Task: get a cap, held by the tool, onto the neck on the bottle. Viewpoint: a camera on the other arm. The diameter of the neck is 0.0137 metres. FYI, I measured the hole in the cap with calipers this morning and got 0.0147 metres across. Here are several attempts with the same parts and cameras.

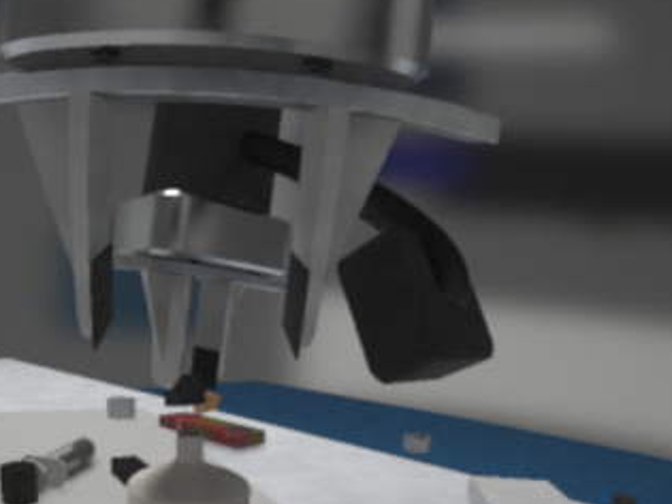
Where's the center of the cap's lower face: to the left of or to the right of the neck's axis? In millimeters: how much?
left, 2.6 mm
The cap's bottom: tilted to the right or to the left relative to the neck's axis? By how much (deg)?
right, 6 degrees

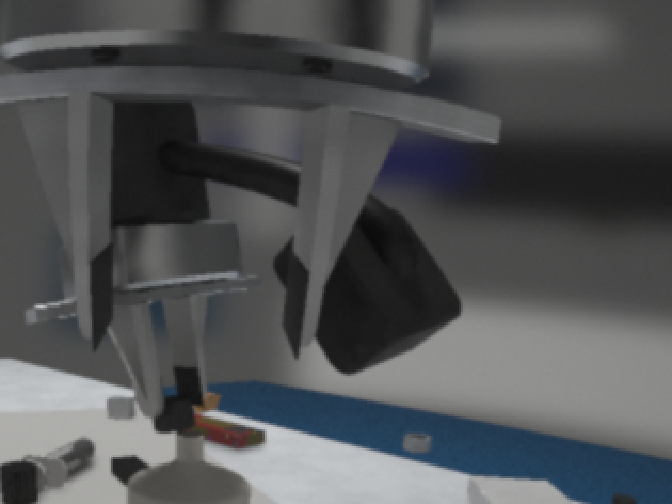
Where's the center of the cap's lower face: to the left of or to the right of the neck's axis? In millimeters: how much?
left, 7.3 mm
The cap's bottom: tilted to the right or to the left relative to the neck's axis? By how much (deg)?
right, 10 degrees

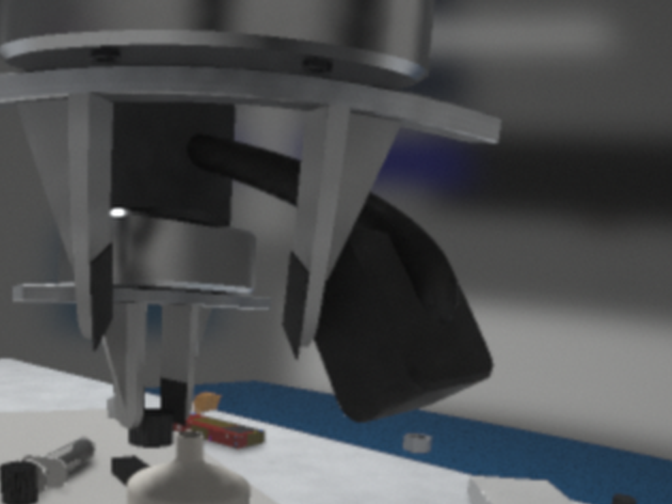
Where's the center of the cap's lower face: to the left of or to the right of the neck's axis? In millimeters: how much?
left, 18.0 mm
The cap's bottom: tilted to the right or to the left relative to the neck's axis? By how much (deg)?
0 degrees

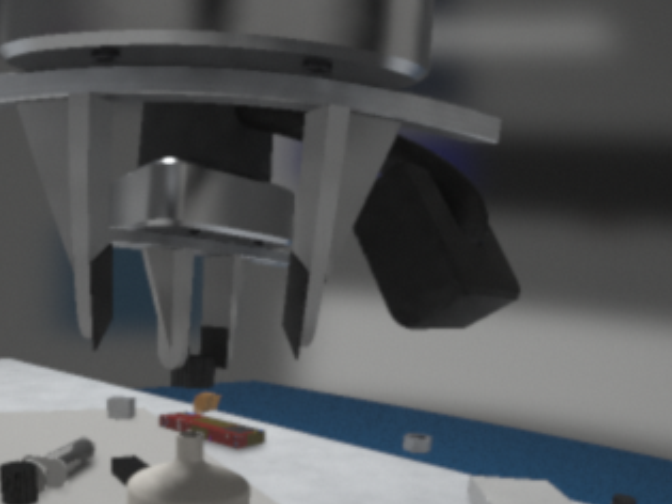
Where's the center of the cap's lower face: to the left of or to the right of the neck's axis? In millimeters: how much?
right, 0.5 mm
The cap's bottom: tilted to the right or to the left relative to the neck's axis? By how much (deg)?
0 degrees

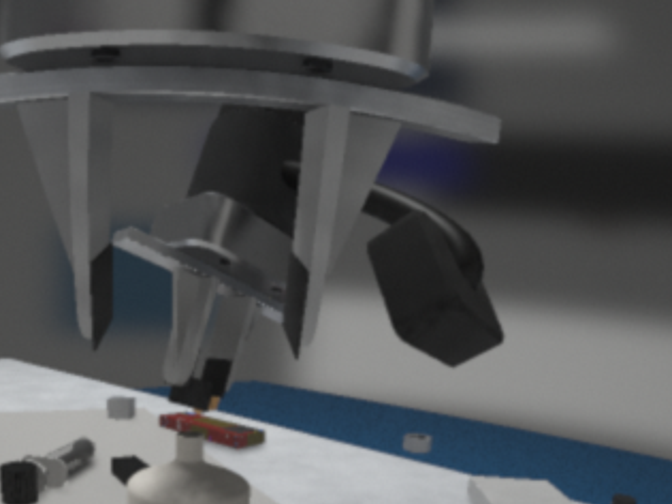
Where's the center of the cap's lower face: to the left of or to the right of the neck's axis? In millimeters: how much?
left, 1.5 mm
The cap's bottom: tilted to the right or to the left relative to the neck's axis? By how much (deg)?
left, 13 degrees

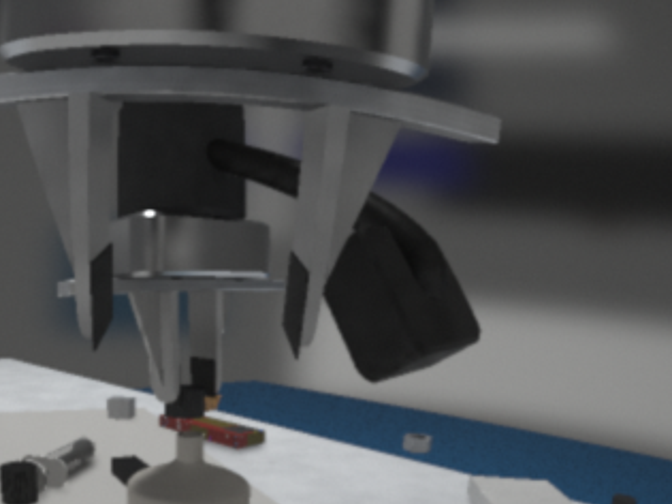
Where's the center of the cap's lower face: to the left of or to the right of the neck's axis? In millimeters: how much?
left, 3.0 mm
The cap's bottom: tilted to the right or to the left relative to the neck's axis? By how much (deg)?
0 degrees

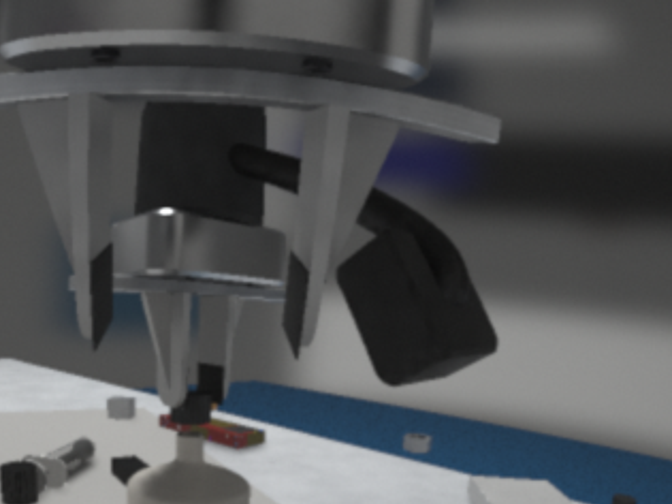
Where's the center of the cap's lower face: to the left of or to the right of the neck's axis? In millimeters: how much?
0.0 mm
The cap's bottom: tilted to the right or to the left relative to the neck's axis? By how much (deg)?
0 degrees

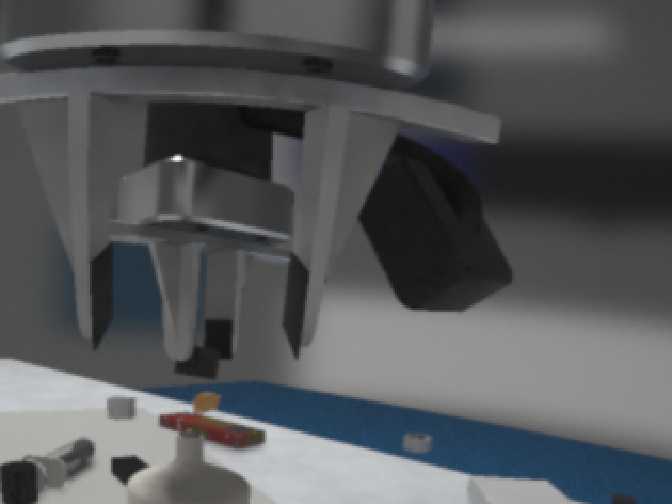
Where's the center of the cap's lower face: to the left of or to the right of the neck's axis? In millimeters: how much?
right, 1.6 mm
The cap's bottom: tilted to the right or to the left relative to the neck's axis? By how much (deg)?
left, 8 degrees
